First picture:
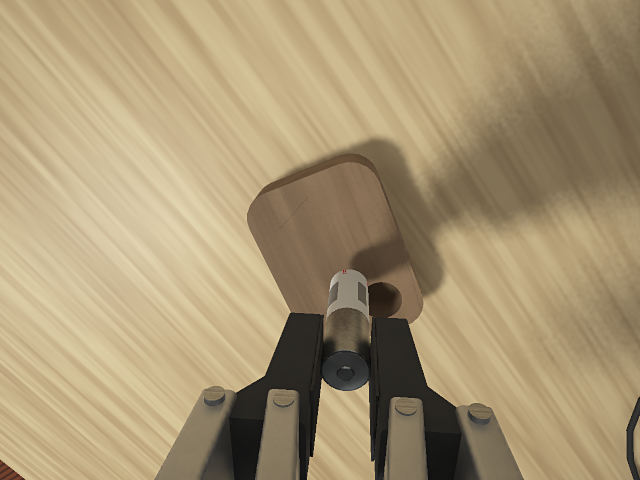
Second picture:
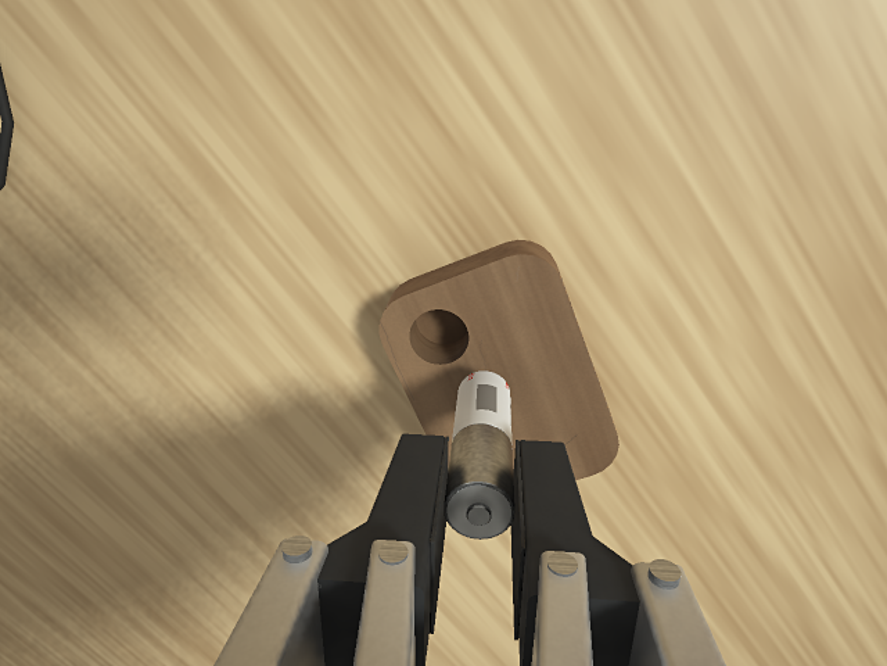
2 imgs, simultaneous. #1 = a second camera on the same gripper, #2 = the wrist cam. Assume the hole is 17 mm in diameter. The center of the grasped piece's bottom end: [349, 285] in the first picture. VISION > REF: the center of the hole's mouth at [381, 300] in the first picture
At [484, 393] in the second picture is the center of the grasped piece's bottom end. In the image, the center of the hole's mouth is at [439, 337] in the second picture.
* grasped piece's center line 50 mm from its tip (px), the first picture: [345, 371]
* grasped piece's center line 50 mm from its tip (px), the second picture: [479, 512]
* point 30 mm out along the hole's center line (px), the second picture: [428, 386]
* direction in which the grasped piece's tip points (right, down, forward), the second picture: [0.08, -0.38, 0.92]
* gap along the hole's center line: 10.4 mm
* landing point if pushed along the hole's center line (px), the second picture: [484, 376]
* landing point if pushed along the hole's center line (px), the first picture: [349, 273]
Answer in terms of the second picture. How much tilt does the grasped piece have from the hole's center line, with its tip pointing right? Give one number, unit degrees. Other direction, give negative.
0
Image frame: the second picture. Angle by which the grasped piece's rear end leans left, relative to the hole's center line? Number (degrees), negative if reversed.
0
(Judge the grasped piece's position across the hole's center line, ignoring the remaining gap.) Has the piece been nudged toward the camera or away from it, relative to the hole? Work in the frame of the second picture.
Away from it
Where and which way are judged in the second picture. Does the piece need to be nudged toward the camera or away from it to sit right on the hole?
Toward it
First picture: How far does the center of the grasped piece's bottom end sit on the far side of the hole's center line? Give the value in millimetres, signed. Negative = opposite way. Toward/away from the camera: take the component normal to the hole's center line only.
-12.8
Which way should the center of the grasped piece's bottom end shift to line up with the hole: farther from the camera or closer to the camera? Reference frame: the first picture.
farther
